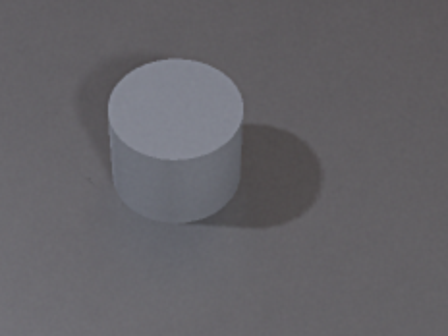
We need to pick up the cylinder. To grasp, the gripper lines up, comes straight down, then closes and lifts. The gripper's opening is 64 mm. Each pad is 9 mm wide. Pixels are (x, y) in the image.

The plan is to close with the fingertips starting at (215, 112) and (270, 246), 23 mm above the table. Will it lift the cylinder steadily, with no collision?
No.
